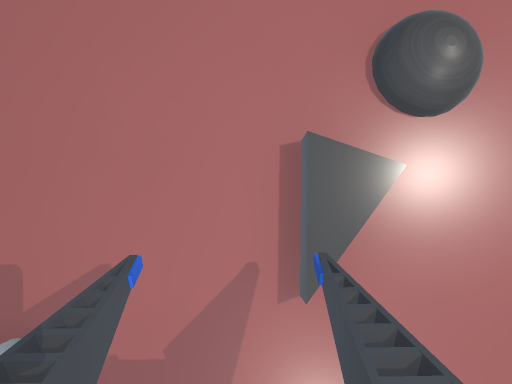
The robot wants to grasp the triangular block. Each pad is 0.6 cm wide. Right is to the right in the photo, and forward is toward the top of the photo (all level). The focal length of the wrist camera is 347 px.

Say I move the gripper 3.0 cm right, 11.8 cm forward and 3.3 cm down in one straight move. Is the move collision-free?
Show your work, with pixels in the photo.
Path of the gripper's tip: (228, 259) to (287, 37)
Height above the table: 4.7 cm to 1.4 cm
Nothing is in the way.
Answer: Yes
